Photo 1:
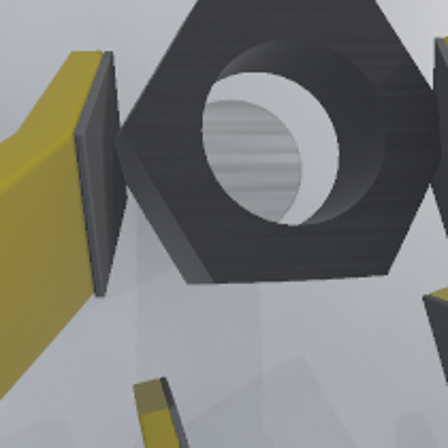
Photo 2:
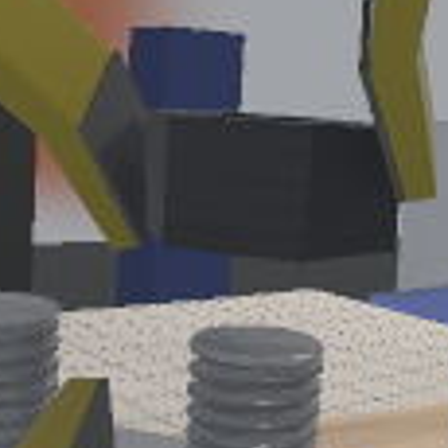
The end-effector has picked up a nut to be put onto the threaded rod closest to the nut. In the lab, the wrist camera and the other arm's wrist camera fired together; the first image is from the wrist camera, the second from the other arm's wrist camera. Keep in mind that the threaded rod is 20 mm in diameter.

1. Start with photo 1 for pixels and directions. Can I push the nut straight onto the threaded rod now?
Yes. It's lined up and straight, so slide it straight on.
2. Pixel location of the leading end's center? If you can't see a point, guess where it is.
(259, 152)
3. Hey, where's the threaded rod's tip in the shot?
(234, 167)
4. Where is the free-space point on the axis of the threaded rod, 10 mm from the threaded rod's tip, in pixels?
(250, 157)
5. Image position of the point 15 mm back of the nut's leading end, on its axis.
(291, 133)
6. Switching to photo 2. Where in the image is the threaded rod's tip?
(257, 339)
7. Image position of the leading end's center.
(264, 238)
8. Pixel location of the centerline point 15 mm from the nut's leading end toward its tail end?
(271, 131)
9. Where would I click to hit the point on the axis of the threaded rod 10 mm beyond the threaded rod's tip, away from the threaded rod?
(262, 270)
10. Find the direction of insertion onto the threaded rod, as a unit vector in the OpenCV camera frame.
[-0.06, 1.00, 0.07]
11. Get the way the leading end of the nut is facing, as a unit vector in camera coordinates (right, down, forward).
[-0.07, 1.00, 0.07]
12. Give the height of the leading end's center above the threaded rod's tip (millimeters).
14.6 mm
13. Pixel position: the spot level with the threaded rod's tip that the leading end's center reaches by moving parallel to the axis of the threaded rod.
(257, 339)
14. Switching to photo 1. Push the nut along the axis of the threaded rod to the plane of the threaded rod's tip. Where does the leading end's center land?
(234, 167)
